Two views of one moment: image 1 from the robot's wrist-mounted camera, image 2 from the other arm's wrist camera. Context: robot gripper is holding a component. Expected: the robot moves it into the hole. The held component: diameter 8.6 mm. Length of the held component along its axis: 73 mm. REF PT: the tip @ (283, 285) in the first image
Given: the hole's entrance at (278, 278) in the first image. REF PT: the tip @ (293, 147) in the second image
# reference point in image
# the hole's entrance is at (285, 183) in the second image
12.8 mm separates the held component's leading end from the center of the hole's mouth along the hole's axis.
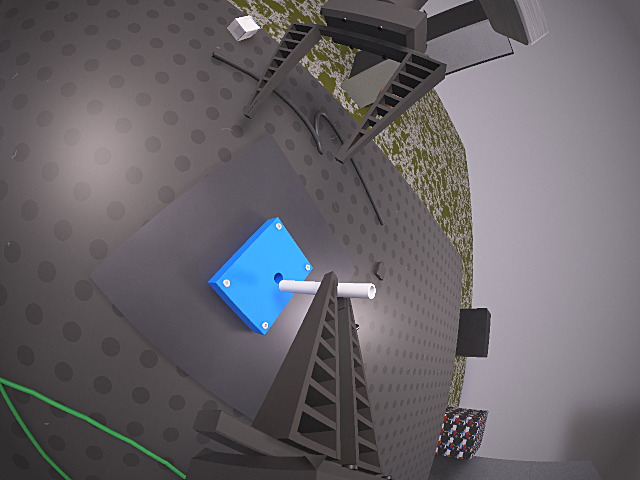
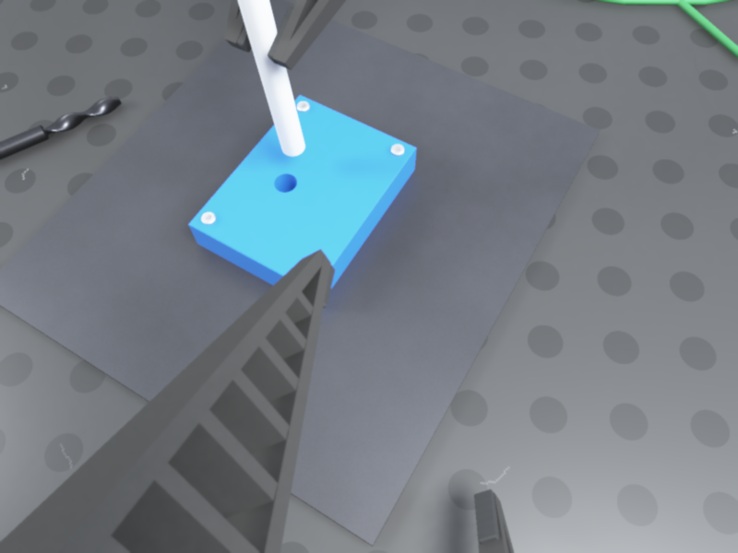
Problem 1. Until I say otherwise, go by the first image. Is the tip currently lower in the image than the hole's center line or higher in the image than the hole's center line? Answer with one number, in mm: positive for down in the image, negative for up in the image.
5.8

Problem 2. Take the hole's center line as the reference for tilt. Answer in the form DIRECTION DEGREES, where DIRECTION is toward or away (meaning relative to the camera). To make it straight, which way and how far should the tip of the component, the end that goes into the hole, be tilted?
away 3

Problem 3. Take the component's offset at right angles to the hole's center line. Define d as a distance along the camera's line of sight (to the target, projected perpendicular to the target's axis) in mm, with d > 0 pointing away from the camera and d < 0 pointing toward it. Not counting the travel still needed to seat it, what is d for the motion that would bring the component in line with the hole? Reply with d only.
5.7

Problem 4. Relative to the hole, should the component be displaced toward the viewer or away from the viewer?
Away from the viewer

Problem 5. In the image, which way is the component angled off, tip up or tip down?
Tip up

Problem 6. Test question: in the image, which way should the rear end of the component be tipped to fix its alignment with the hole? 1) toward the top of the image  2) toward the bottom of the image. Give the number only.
1
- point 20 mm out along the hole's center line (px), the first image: (295, 278)
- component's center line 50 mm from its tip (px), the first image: (338, 289)
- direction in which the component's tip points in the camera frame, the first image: [-0.76, 0.08, 0.64]
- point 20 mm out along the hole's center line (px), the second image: (278, 149)
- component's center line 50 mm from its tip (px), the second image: (263, 36)
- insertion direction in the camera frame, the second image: [0.01, 0.47, 0.88]
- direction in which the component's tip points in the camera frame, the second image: [0.08, 0.49, 0.87]
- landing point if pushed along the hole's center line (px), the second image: (297, 168)
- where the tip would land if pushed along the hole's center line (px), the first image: (272, 285)
